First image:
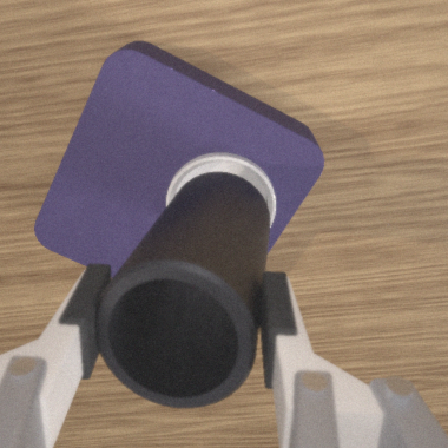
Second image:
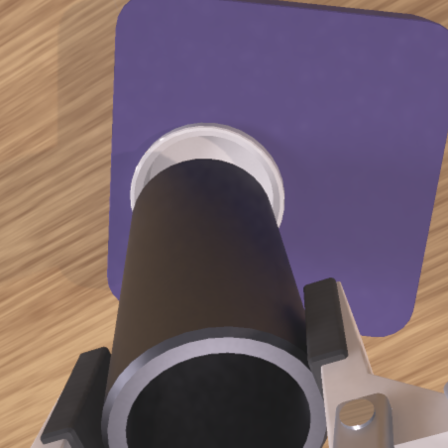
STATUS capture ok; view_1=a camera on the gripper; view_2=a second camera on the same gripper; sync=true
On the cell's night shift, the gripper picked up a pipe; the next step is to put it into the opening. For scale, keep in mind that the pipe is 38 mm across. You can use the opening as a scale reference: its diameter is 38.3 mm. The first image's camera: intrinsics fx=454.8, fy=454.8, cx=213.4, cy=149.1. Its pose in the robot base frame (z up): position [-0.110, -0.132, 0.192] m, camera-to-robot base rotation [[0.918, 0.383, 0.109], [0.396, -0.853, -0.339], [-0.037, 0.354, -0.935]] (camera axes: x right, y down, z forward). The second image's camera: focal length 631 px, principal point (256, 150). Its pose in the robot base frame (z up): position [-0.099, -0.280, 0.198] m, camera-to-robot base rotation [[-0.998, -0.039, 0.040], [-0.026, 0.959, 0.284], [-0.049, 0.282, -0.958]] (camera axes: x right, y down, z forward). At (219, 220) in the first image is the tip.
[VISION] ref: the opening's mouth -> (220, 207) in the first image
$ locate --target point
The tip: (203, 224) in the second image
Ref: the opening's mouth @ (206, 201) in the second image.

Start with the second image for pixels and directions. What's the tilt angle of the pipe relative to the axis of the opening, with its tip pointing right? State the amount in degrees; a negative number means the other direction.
-10.4
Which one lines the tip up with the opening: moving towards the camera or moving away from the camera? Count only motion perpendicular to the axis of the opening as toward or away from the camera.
towards
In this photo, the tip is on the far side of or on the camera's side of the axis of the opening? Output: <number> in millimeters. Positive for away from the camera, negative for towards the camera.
+1.2
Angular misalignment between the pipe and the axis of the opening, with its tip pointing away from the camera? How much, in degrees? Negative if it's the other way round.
-1.1
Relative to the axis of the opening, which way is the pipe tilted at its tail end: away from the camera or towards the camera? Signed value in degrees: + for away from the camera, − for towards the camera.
+1.1
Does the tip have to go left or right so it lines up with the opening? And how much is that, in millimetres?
left, 1.1 mm
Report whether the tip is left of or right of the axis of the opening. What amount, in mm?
right, 1.1 mm
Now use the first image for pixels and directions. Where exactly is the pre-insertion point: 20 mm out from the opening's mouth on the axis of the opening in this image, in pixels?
(219, 233)
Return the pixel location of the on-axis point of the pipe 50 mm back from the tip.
(192, 288)
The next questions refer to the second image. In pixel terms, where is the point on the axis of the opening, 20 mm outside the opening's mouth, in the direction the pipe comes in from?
(197, 229)
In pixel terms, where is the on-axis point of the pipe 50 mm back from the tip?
(212, 341)
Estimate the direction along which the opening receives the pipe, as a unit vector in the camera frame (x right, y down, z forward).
[0.05, -0.28, 0.96]
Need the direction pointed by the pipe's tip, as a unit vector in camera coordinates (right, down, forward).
[-0.12, -0.35, 0.93]
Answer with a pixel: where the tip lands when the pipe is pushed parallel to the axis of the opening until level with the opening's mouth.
(209, 206)
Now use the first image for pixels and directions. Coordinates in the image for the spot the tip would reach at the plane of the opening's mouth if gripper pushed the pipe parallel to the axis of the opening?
(220, 204)
